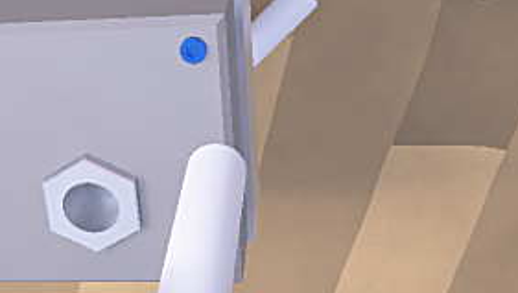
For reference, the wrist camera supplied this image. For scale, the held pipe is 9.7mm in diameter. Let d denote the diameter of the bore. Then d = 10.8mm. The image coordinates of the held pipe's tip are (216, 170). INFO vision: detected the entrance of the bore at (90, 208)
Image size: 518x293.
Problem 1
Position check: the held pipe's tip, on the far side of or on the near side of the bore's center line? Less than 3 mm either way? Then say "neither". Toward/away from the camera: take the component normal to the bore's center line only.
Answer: near side
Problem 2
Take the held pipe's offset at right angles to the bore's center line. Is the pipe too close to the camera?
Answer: Yes.
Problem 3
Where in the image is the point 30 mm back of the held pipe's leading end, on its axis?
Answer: (197, 275)
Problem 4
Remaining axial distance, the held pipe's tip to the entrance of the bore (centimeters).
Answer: 1.11 cm
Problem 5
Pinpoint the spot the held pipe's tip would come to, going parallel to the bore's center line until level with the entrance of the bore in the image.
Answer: (222, 139)
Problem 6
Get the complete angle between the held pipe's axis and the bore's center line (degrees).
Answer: 0°
